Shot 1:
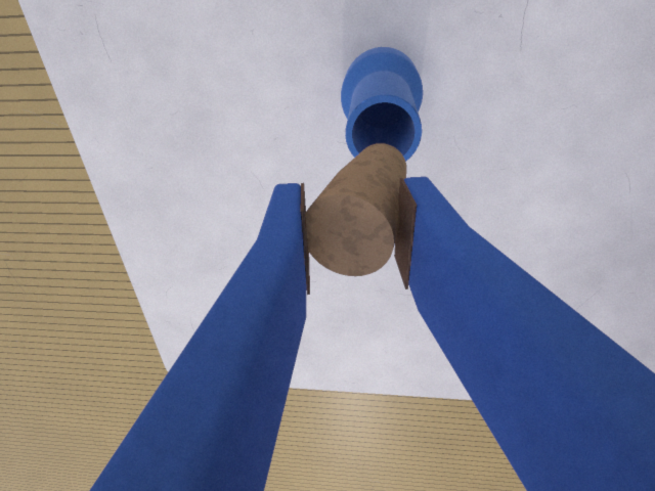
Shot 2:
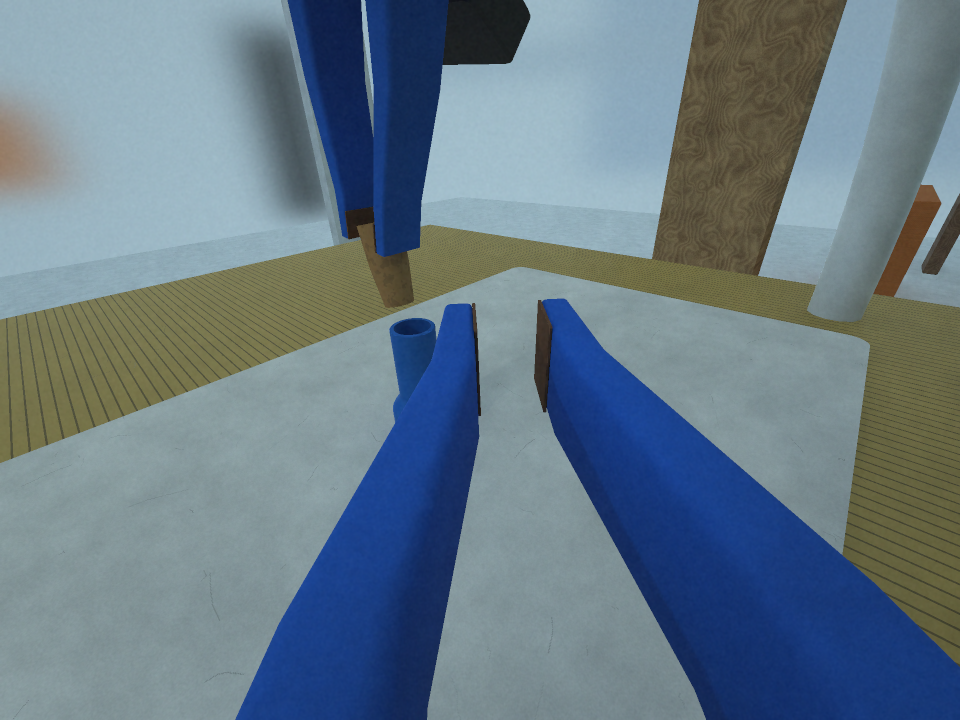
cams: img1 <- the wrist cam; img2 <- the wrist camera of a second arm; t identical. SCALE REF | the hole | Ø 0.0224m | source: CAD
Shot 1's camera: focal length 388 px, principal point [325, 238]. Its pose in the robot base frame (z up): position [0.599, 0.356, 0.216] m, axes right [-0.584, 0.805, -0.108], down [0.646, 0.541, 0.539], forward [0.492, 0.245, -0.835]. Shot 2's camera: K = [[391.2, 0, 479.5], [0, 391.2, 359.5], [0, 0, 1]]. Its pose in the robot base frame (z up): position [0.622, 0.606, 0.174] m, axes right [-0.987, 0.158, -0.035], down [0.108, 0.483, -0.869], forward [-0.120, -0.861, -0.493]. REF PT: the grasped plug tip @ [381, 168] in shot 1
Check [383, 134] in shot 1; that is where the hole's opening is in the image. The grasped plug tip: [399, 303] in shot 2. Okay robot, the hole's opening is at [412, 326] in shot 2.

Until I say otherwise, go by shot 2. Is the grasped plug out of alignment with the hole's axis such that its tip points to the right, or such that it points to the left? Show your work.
Tip at [399, 303]
20 mm back along its center line: [390, 268]
If it were straight, that would be at [394, 268]
The difference has a component of 4.1 px to the left
At about 1.85 px/mm, that's 4.1 / 1.85 = 2.2 mm
Its tail end leans asin(2.2 / 20) = 6° that way, so its tip points to the right
Answer: right
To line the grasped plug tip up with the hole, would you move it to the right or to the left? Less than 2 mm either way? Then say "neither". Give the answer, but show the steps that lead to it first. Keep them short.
Tip at [399, 303], hole at [412, 326]
Gap along the axis ≈ 16.8 mm
Pushed straight in, it lands at [403, 329]
Its miss has a component of 9.1 px to the left
Scale that way ≈ 1.7 px/mm
Offset = 9.1 / 1.7 = 5.4 mm
Answer: right
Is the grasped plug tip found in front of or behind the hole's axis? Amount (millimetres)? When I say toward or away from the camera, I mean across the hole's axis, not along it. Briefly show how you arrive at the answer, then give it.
Shot 2: tip at [399, 303], hole at [412, 326]
Shot 1: tip at [381, 168], hole at [383, 134]
Let g be the gap along the axis, d the offset away from shot 2's camera, and s the offset to the right in shot 2
s ≈ -5.3 mm
In shot 2 it looks 14.1 mm out along the axis: 0.91 g + 0.41 d = 14.1
In shot 1 it looks -1.2 mm across the axis (right is positive): -0.77 d + 0.64 s = -1.2
Solving: g = 16.8 mm, d = -2.8 mm
Answer: 2.8 mm in front
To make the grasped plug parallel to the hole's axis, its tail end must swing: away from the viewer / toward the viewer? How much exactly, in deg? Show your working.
Tip at [399, 303]
20 mm back along its center line: [390, 268]
If it were straight, that would be at [394, 268]
The difference has a component of 1.7 px away from the viewer
At about 0.5 px/mm, that's 1.7 / 0.5 = 3.4 mm
Its tail end leans asin(3.4 / 20) = 10° that way, so its tip points toward the viewer
Answer: 10° toward
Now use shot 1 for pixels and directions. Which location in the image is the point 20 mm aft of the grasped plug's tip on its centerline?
[368, 193]
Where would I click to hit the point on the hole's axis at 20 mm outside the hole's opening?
[384, 154]
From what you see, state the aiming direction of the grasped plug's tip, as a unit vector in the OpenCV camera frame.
[0.30, -0.52, 0.80]
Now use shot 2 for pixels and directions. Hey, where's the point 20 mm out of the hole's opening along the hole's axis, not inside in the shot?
[408, 295]
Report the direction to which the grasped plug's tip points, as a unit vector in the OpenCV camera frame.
[0.18, 0.92, 0.36]
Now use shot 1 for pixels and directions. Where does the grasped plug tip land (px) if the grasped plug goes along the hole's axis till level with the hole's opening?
[380, 150]
